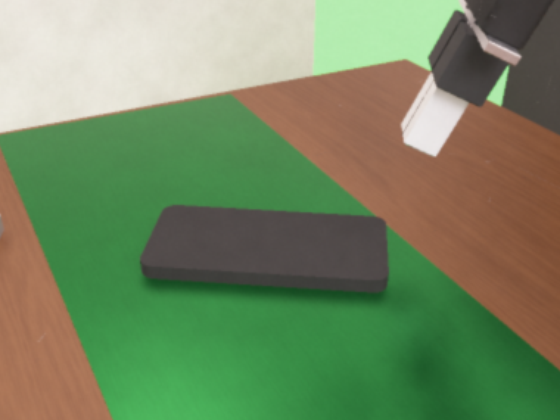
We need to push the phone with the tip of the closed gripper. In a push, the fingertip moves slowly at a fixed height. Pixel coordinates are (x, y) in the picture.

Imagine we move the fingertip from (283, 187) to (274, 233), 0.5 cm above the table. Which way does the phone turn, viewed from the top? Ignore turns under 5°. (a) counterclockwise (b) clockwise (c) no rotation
c
